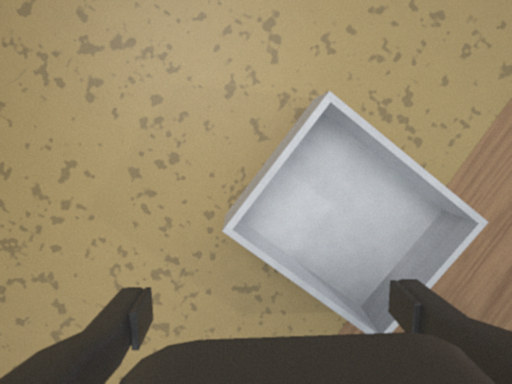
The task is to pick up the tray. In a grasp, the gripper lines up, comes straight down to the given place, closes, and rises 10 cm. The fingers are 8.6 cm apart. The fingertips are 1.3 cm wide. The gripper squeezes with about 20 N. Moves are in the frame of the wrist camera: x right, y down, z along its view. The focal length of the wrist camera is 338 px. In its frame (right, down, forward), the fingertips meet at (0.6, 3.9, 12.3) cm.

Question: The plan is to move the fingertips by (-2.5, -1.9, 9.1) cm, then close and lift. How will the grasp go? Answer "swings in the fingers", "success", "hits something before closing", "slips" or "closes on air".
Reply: success

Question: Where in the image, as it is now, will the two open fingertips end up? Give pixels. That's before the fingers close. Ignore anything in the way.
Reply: (157, 224) and (293, 221)
